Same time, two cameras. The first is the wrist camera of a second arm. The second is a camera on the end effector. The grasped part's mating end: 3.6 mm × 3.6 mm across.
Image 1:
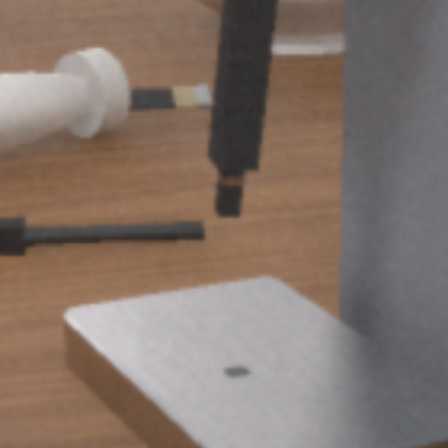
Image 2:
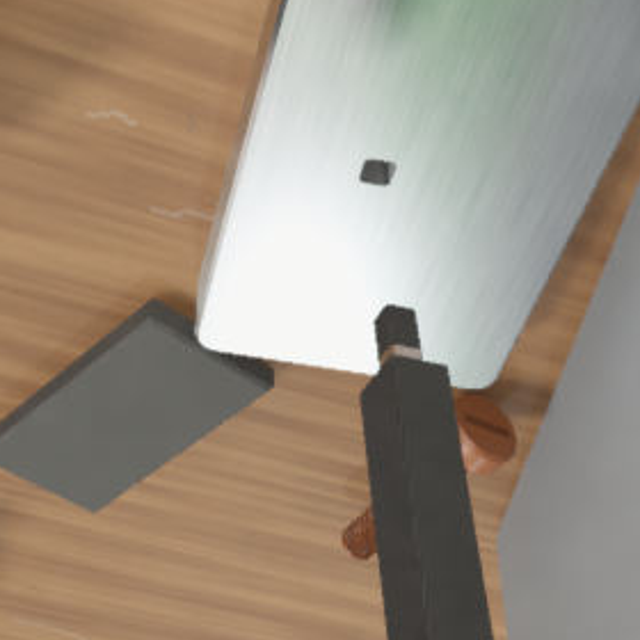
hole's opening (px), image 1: [237, 371]
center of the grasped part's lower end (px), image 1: [227, 213]
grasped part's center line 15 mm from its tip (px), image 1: [237, 117]
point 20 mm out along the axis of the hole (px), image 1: [236, 249]
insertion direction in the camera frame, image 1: [0.03, 0.92, 0.40]
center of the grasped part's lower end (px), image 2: [394, 315]
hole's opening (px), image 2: [377, 172]
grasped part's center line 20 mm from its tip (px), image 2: [418, 492]
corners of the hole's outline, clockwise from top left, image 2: [365, 157], [398, 163], [389, 187], [356, 181]
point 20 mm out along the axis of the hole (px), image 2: [384, 300]
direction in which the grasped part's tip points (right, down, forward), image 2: [-0.06, -0.76, 0.65]
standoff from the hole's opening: 24.9 mm
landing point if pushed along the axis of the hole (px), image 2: [384, 152]
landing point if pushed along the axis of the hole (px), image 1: [228, 365]

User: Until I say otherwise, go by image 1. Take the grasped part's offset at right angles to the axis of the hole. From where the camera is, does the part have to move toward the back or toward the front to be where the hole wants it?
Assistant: front

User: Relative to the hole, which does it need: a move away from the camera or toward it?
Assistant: toward

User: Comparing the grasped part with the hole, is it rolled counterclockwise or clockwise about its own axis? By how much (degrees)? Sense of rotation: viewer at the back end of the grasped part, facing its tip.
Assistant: 10 deg clockwise

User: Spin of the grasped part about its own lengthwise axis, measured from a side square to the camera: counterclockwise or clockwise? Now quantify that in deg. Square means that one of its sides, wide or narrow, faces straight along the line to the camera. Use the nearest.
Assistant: Unclear from this view: somewhere between 32 deg clockwise and 31 deg counterclockwise. A closer look or another angle would help.

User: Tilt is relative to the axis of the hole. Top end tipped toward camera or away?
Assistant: toward

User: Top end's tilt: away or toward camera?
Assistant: toward
